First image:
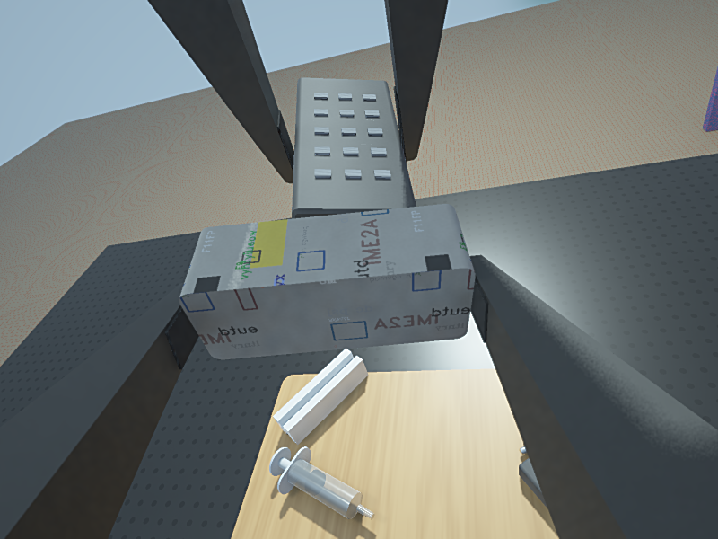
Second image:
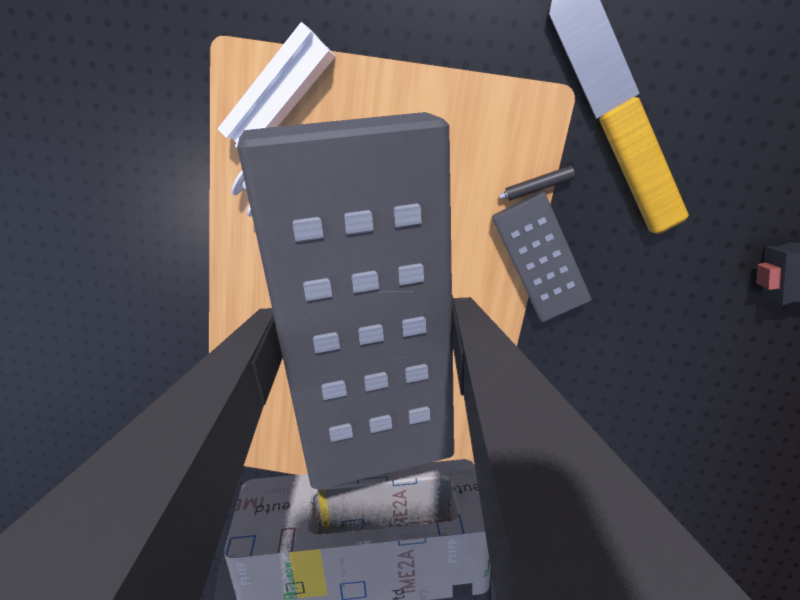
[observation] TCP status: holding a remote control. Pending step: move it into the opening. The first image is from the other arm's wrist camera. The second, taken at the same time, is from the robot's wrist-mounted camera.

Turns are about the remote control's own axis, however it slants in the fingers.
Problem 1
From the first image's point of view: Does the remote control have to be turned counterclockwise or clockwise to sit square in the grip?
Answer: Counterclockwise
